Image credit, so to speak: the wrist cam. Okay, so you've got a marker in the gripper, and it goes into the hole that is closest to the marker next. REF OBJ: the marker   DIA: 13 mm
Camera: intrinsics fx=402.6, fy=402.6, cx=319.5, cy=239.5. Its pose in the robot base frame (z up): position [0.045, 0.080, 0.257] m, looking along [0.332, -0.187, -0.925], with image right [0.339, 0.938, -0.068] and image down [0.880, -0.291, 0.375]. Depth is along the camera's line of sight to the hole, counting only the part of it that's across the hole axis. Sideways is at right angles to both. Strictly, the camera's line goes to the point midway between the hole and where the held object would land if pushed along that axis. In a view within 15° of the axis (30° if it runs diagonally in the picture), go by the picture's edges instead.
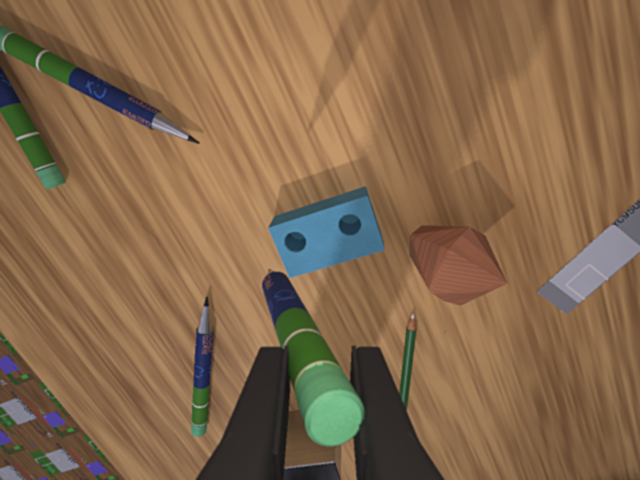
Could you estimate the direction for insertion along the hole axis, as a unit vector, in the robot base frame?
[0.00, 0.00, -1.00]

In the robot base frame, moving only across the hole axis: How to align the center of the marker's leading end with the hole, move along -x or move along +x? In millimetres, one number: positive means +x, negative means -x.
4.6

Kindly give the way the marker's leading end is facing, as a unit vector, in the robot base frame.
[0.10, -0.34, -0.93]

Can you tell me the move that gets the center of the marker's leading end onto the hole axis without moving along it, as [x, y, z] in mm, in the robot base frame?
[4.6, 6.9, 0.0]

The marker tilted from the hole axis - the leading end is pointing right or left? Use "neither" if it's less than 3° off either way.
left

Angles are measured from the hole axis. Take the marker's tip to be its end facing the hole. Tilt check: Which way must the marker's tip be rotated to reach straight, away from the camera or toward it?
The tip must be rotated 18° toward the camera.

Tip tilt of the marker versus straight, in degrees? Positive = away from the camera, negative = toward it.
+18°
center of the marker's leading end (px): [269, 270]
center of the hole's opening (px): [295, 242]
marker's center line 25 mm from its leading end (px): [275, 282]
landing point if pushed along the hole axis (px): [282, 238]
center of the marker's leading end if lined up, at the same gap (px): [284, 274]
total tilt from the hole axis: 21°
